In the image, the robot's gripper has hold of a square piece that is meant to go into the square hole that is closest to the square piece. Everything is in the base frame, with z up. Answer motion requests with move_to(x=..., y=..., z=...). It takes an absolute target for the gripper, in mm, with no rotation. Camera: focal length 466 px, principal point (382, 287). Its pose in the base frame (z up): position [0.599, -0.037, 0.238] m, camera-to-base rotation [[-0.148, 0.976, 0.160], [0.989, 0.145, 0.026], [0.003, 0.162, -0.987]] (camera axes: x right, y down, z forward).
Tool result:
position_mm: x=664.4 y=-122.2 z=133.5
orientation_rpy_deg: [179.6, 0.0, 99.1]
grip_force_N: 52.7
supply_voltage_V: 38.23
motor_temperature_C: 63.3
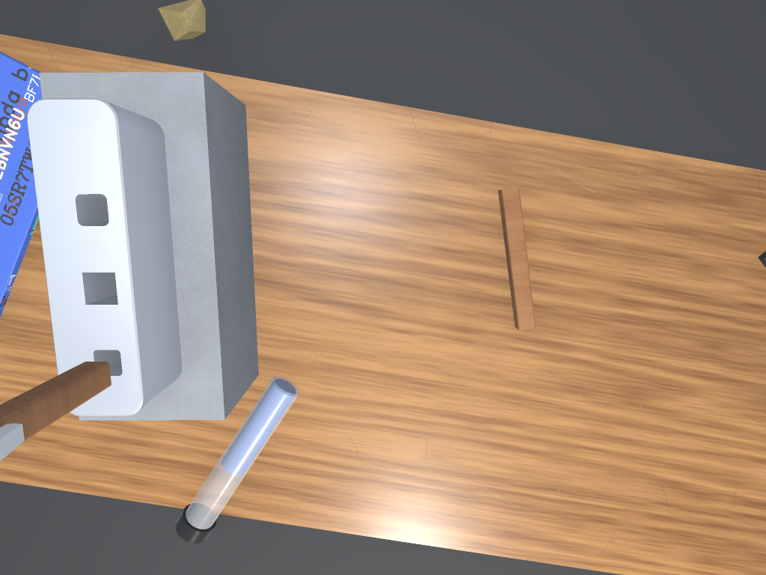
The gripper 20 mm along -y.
move_to(x=664.4, y=-142.2, z=133.5)
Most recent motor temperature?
63.3 C
